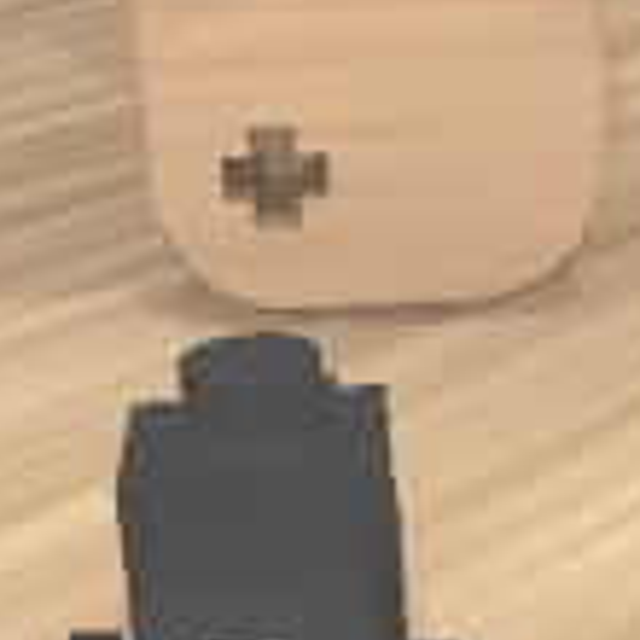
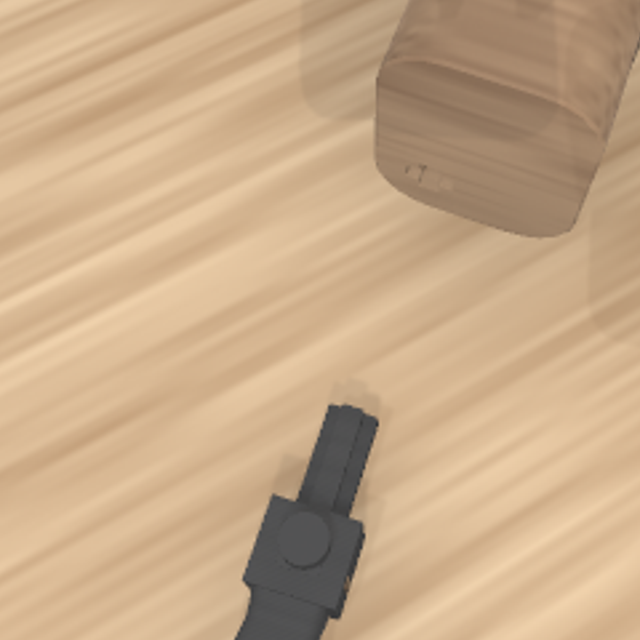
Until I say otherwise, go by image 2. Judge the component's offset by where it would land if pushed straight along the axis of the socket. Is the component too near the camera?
No
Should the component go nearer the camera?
Yes
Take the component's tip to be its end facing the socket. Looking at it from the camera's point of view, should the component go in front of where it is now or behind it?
front
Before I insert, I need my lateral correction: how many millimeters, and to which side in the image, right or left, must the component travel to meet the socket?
2.5 mm, left
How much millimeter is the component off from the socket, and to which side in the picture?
2.5 mm to the right
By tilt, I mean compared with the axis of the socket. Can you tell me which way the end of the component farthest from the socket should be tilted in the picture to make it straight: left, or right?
Left
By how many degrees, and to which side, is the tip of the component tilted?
2° to the left
